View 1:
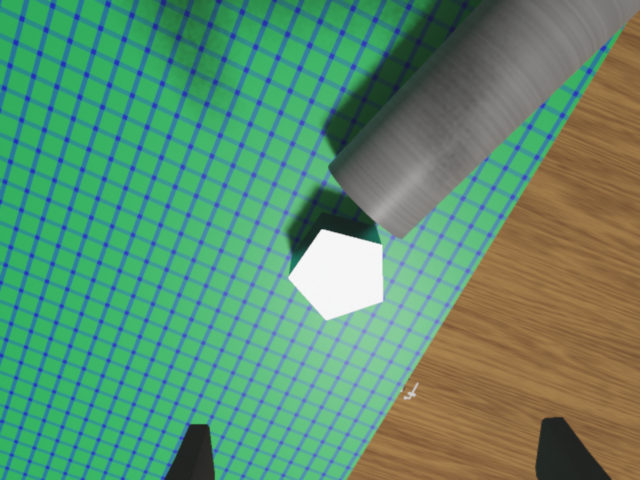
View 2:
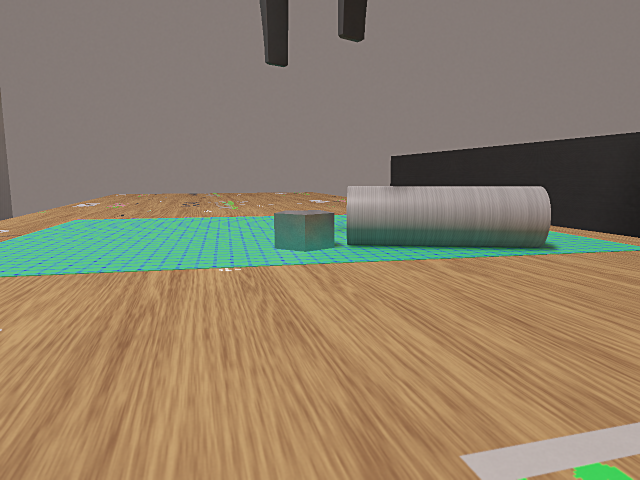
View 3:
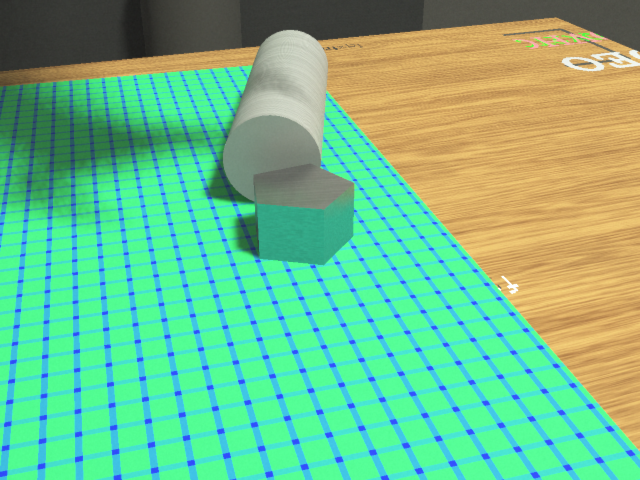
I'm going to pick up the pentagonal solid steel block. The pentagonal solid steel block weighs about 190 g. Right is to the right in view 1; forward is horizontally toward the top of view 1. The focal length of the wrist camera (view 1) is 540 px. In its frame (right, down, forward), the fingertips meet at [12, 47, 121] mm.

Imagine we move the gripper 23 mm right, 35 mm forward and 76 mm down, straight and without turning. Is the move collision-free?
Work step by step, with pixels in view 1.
Path of the gripper's tip: [374, 447] to [427, 201]
Height above the table: 123 mm to 47 mm
Nothing is in the way.
Answer: Yes

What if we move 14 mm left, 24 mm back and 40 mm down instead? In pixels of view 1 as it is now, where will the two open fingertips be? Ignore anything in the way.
[196, 421] and [433, 417]

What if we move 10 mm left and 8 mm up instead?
[155, 479] and [503, 472]

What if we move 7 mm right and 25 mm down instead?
[254, 385] and [528, 380]
